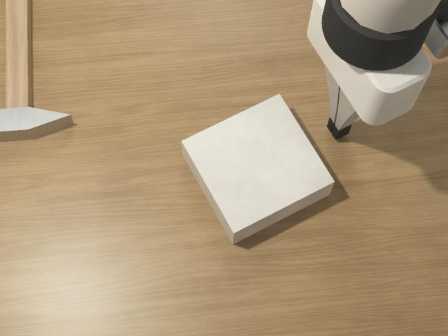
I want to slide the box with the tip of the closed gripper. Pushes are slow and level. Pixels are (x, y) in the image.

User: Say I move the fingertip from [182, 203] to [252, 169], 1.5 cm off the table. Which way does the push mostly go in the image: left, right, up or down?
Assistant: right

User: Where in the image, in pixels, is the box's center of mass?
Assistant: [256, 168]

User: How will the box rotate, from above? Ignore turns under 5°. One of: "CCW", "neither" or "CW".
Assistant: neither
